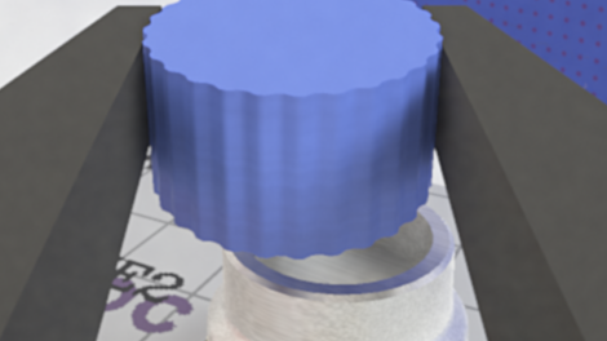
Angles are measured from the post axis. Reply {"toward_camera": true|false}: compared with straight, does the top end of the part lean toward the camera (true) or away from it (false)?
{"toward_camera": true}
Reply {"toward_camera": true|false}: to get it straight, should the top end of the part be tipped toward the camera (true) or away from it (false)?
{"toward_camera": false}
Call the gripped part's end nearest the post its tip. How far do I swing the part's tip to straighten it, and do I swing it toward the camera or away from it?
7°, toward the camera
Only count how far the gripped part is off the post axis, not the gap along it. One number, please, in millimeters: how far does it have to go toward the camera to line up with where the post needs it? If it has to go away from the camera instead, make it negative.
-2.0 mm
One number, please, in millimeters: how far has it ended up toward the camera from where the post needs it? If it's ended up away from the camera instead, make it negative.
+2.0 mm
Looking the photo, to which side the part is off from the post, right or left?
Left
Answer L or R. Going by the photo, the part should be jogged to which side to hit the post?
R
